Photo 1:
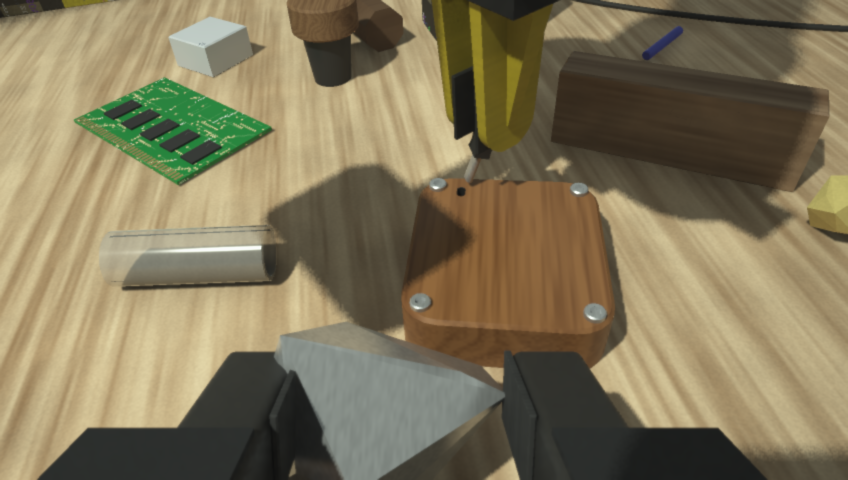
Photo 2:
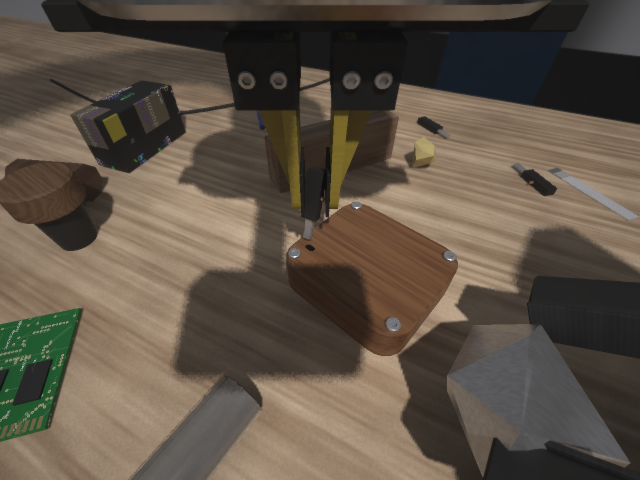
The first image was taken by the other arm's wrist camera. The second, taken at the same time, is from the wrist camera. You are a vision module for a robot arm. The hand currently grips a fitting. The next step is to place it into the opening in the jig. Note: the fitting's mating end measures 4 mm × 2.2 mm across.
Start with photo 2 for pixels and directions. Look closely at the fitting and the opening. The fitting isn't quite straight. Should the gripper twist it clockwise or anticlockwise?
clockwise
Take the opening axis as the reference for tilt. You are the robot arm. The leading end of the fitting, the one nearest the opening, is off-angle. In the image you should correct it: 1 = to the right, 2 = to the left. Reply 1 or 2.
1
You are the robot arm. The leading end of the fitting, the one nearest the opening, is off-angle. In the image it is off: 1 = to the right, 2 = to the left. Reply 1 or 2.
2
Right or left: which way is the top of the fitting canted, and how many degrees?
Right, 9 degrees
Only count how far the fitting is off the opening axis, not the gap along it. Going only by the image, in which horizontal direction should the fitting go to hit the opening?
Rightward
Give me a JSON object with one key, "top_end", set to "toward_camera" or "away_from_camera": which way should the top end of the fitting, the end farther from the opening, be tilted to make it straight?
{"top_end": "toward_camera"}
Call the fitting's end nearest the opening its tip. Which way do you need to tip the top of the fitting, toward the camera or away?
toward
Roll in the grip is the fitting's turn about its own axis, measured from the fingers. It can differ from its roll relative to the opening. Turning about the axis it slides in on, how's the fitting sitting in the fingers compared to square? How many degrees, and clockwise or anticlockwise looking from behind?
24 degrees clockwise
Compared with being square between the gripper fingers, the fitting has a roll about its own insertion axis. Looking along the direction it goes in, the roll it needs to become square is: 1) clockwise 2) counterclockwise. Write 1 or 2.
2
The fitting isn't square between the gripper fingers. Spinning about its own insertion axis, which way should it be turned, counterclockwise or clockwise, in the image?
counterclockwise
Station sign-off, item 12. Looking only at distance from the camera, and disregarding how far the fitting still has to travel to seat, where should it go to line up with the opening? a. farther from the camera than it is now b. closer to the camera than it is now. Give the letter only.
b
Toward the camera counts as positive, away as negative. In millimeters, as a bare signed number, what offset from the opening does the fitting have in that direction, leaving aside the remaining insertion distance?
-3.7
